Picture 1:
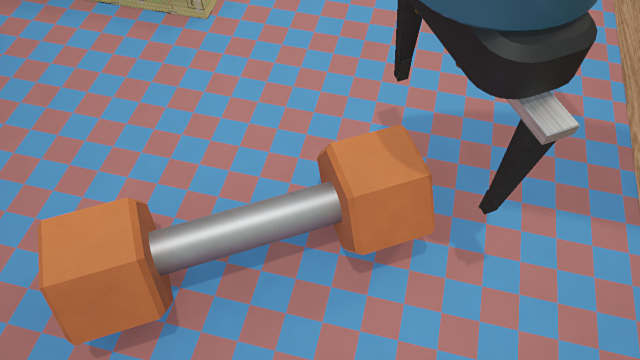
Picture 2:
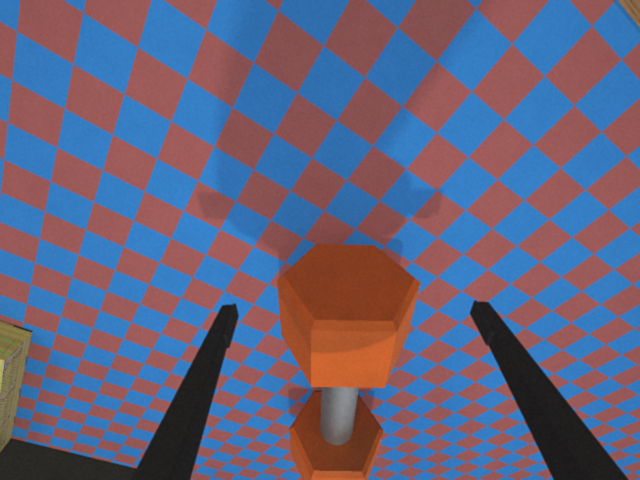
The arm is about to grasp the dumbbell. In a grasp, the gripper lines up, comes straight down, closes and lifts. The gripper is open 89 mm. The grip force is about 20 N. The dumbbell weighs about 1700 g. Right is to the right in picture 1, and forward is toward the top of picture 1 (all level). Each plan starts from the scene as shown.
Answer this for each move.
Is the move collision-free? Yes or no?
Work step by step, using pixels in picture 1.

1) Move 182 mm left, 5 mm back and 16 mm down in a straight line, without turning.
Path of the gripper's tip: (440, 137) to (104, 162)
Height above the table: 64 mm to 47 mm
After 165 mm, a finger hits the dumbbell at (137, 221).
Answer: No

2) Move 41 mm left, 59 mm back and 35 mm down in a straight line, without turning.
Path of the gripper's tip: (440, 137) to (363, 267)
Height above the table: 64 mm to 29 mm
After 38 mm, a finger hits the dumbbell at (363, 137).
Answer: No

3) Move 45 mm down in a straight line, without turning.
Path of the gripper's tip: (440, 137) to (425, 183)
Height above the table: 64 mm to 19 mm
Nothing is in the way.
Answer: Yes

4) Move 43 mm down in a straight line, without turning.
Path of the gripper's tip: (440, 137) to (425, 181)
Height above the table: 64 mm to 21 mm
Nothing is in the way.
Answer: Yes

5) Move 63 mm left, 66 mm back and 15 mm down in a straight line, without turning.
Path of the gripper's tip: (440, 137) to (322, 263)
Height above the table: 64 mm to 49 mm
After 53 mm, a finger hits the dumbbell at (335, 143).
Answer: No
